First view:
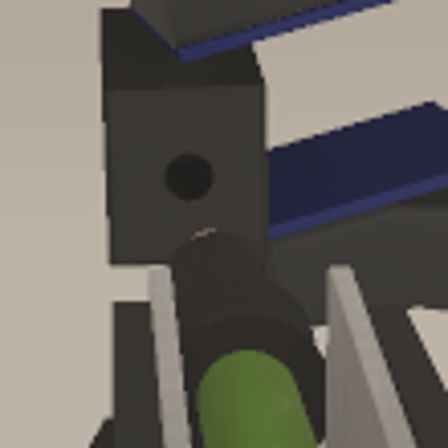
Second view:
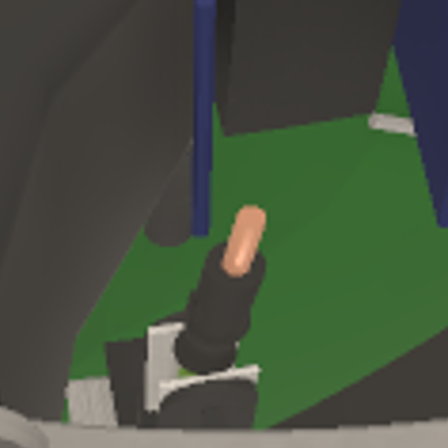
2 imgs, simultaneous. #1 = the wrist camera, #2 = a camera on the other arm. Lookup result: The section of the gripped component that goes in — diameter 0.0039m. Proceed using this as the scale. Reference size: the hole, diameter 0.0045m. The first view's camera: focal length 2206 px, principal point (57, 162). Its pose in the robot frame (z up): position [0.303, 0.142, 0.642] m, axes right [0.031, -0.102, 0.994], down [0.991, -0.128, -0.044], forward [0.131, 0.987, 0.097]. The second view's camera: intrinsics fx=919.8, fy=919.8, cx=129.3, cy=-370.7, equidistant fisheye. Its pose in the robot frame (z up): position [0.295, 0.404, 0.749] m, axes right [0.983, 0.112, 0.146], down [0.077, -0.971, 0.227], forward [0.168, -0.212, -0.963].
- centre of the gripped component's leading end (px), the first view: (209, 254)
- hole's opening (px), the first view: (189, 177)
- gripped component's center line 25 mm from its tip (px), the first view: (230, 332)
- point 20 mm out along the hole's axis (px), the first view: (199, 243)
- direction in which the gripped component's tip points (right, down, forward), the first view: [0.01, -0.17, 0.99]
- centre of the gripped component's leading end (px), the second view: (252, 217)
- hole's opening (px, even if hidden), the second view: (282, 82)
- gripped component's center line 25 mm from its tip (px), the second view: (221, 304)
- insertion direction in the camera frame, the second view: [-0.01, -0.94, -0.35]
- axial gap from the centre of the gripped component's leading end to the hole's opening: 27.2 mm
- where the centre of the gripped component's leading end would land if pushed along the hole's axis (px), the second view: (271, 86)
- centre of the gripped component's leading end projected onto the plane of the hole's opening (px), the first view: (193, 161)

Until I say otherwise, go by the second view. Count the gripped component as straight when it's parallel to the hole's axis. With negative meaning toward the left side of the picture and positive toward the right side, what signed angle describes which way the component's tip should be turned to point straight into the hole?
-5°

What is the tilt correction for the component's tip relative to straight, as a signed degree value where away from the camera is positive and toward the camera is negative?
-2°

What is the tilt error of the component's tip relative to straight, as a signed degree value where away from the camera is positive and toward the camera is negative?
+2°

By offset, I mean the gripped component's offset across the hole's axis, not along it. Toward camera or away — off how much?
0.9 mm toward the camera.

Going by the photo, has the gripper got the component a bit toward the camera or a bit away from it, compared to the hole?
A bit toward the camera, 0.9 mm.
